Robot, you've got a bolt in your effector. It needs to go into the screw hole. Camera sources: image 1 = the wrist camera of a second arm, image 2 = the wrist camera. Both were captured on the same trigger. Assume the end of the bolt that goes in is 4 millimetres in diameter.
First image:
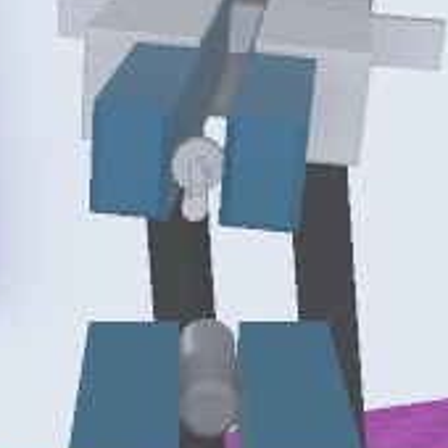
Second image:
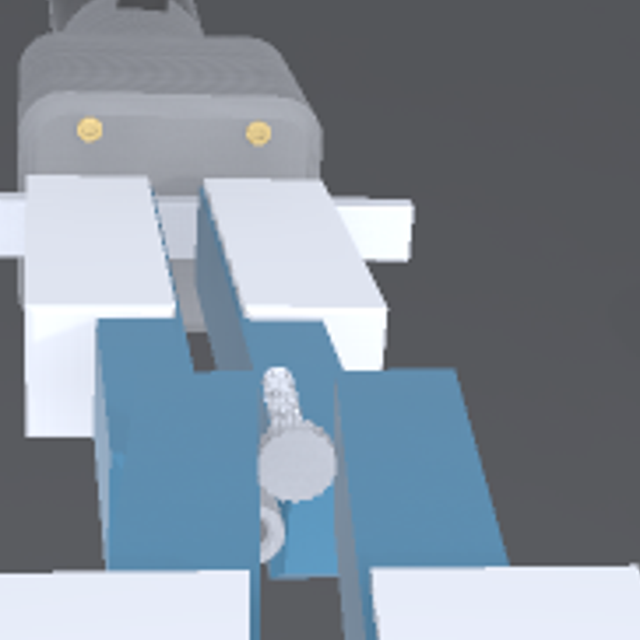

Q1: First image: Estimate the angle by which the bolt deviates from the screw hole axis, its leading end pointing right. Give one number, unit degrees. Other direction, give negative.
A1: -3
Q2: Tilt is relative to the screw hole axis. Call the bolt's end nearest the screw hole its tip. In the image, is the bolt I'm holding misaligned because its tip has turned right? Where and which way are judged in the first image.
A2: No
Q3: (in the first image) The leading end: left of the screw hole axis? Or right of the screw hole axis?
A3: Left
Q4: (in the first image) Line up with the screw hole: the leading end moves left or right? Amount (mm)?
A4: Right, 1 mm
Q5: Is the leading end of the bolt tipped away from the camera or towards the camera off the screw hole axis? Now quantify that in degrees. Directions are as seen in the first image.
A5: Away, 1°
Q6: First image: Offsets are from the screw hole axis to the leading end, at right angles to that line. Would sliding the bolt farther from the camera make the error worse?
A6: No
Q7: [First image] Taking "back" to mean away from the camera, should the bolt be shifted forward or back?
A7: back
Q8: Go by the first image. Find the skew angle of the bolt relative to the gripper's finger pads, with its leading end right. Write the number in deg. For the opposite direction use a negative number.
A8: 4
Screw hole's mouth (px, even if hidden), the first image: [206, 344]
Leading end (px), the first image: [194, 209]
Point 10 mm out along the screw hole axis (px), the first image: [205, 320]
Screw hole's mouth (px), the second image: [250, 535]
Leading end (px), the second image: [277, 379]
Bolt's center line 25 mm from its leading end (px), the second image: [296, 465]
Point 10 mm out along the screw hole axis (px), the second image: [259, 573]
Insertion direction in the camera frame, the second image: [-0.14, -0.38, 0.91]
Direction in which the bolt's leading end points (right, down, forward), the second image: [-0.10, -0.36, 0.93]
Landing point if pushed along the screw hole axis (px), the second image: [277, 379]
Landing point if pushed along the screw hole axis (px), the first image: [194, 210]
